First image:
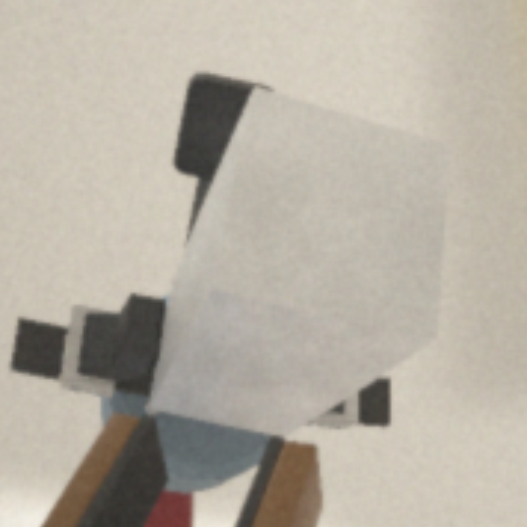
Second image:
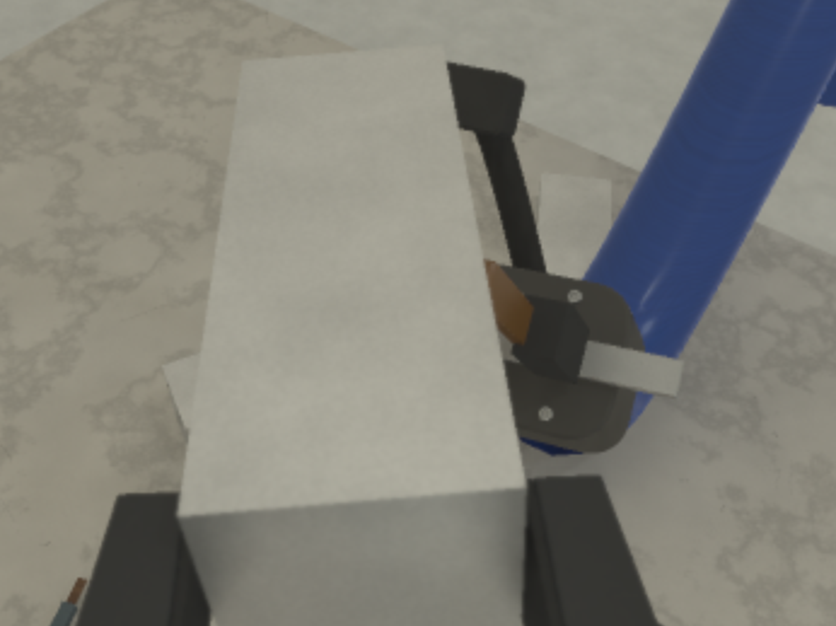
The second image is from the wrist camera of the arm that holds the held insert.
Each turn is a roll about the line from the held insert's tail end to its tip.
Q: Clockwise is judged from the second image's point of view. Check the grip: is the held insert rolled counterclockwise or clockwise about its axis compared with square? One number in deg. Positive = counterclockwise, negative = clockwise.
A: 4

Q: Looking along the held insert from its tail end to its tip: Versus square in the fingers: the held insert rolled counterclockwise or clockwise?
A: counterclockwise

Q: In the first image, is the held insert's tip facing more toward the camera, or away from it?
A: toward
